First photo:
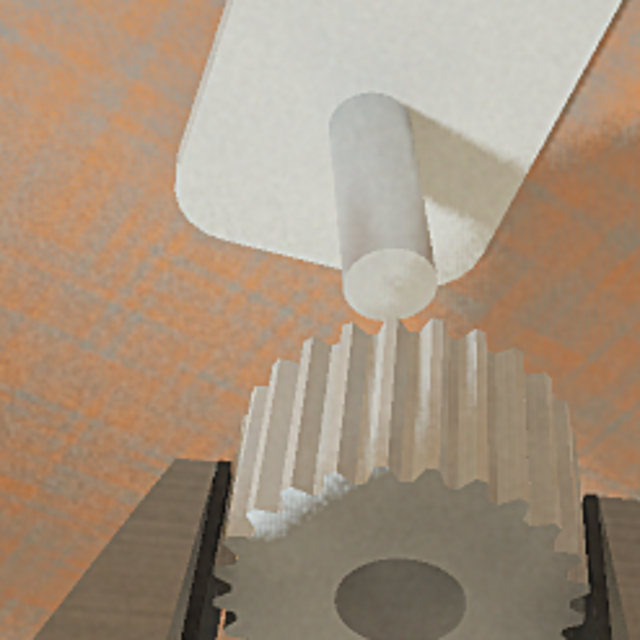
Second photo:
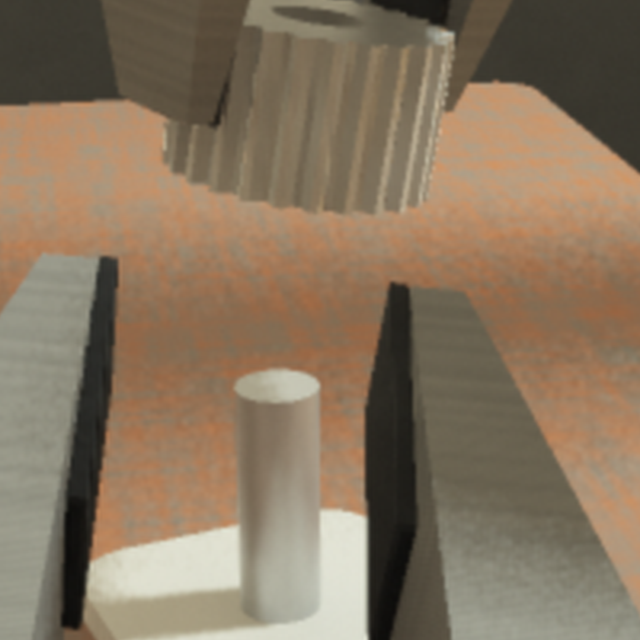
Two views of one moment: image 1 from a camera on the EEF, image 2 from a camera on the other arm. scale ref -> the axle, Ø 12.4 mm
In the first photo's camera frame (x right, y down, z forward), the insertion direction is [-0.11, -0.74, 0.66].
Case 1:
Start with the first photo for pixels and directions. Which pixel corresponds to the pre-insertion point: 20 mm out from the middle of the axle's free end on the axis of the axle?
(404, 393)

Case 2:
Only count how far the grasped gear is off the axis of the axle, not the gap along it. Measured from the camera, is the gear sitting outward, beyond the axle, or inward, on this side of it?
Inward

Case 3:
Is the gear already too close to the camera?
Yes

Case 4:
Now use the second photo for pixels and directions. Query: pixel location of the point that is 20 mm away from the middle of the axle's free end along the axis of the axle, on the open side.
(274, 256)

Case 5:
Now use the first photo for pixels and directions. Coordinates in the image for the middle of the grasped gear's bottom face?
(408, 451)

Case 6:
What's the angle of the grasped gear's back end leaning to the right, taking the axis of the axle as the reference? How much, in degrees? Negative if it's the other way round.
-7

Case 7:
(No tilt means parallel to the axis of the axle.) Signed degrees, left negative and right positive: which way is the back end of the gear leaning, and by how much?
-7°

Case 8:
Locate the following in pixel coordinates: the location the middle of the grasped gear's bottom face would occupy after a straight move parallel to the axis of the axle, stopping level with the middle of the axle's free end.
(384, 264)

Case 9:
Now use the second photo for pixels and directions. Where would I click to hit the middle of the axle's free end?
(276, 385)

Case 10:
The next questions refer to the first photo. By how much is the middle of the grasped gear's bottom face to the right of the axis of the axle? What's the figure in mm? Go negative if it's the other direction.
-0.4

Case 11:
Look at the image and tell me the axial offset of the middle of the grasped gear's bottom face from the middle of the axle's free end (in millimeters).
32.6

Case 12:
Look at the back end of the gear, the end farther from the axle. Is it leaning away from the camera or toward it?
Toward it

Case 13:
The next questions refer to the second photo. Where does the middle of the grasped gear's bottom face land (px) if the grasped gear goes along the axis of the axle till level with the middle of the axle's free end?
(297, 390)

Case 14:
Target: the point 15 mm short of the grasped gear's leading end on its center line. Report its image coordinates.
(310, 70)

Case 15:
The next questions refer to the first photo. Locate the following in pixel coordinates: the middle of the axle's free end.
(390, 285)

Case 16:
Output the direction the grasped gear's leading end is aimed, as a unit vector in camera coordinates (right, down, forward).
[0.02, -0.68, 0.74]

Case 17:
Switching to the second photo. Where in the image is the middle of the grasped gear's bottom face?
(294, 175)
